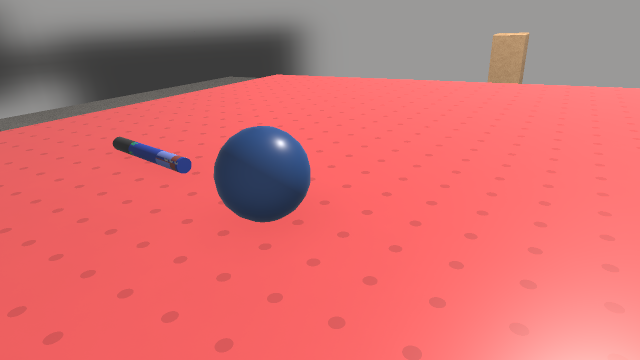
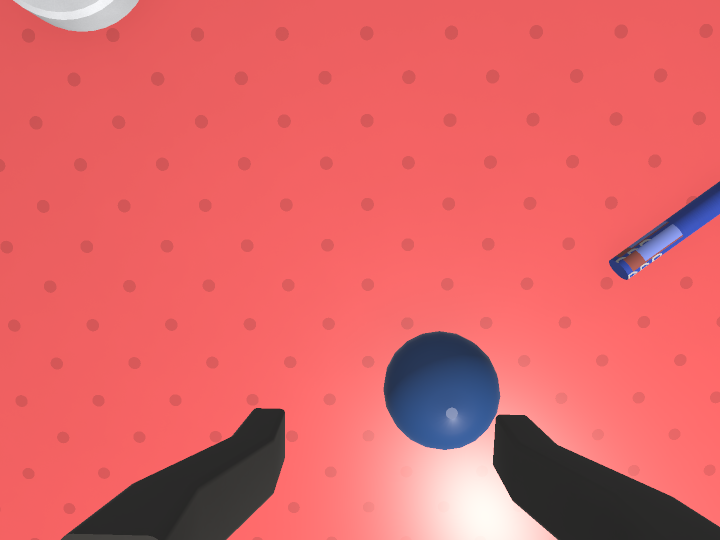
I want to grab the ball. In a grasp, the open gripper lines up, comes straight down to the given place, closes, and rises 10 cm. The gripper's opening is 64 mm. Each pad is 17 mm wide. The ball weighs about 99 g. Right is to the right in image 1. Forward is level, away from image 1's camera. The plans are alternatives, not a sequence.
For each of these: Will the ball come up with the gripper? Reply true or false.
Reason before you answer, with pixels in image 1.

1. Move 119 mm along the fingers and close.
Open fingertips: (210, 166) and (203, 207)
Their height above the table: 46 mm
Way in: a finger hits the ball at (221, 149).
Answer: false

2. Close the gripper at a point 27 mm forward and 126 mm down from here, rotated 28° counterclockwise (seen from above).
Open fingertips: (200, 167) and (243, 192)
Their height above the table: 39 mm
Way in: clear.
The fingers overlap it by 20 mm from their tips.
They meet a corner or a slope.
That's too steep for friction to hold.
Answer: false
